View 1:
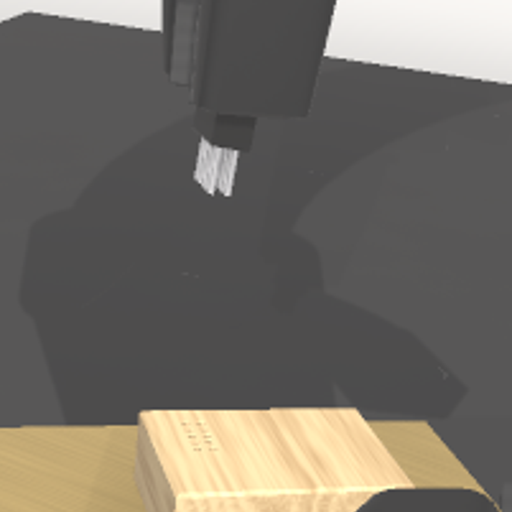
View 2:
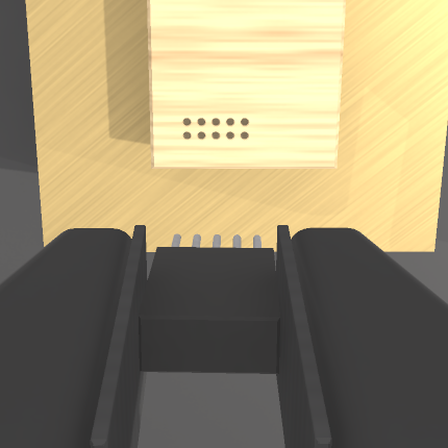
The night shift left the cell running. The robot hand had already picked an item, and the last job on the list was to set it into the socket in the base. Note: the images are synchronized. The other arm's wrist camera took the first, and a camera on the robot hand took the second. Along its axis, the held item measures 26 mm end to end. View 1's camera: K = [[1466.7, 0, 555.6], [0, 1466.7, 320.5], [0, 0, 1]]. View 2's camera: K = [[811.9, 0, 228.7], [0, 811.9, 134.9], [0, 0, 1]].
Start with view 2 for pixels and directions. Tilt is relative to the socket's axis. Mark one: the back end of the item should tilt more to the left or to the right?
right

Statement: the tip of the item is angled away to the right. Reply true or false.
true

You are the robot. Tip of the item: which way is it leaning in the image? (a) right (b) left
a

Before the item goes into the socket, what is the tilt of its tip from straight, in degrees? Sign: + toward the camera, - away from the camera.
-5.6°

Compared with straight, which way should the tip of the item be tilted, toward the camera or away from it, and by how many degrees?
Toward the camera, 5.6°

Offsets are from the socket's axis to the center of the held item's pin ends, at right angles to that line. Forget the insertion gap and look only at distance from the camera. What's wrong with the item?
Too far from the camera.

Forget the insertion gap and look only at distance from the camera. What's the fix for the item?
Move it toward the camera.

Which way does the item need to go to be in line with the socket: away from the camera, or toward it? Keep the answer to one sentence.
It needs to go toward the camera.
